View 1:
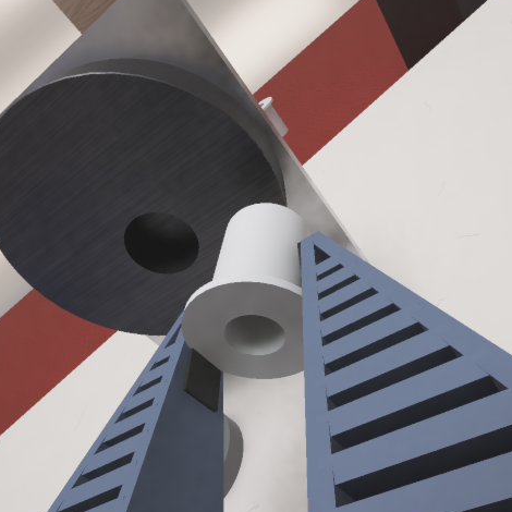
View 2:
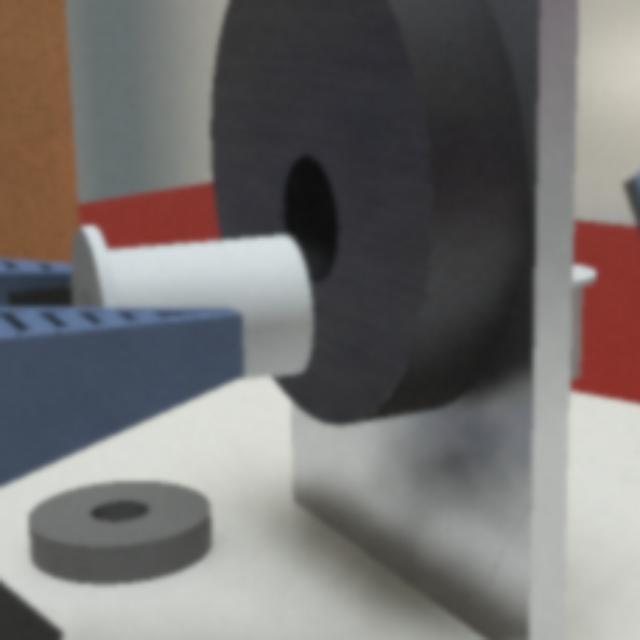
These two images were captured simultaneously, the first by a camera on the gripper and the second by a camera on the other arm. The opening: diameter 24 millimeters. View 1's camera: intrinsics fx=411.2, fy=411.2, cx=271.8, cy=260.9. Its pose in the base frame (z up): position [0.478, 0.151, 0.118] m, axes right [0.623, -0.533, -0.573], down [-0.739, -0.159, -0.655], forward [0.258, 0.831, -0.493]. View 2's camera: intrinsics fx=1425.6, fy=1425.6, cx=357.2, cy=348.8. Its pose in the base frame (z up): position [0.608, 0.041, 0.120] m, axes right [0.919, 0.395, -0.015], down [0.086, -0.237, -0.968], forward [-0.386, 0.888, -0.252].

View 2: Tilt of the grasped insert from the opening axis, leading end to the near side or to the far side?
near side
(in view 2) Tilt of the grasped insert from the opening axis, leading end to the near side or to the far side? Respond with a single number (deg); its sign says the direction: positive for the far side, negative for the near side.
-7
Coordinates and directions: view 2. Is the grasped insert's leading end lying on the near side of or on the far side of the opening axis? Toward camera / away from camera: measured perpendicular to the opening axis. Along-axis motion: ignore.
near side
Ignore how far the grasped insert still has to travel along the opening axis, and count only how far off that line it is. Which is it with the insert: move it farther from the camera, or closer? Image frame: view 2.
Move it farther from the camera, 34.8 mm.
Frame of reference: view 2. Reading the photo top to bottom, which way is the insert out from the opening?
Toward the bottom
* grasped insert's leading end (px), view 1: (267, 239)
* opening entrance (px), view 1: (161, 244)
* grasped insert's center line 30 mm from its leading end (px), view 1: (255, 327)
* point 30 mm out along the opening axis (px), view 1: (139, 307)
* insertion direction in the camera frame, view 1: [-0.02, -0.59, 0.81]
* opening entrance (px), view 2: (310, 219)
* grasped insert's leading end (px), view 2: (290, 304)
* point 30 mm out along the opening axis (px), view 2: (158, 234)
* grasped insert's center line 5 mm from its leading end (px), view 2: (260, 307)
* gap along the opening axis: 21.7 mm
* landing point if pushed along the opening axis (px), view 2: (407, 289)
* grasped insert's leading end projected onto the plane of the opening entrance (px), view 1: (266, 200)
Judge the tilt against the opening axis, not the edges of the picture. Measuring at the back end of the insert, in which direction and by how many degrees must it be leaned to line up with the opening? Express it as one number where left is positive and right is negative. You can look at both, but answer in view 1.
-4°
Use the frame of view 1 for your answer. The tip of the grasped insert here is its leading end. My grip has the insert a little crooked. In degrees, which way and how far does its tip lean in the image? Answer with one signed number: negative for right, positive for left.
-4°
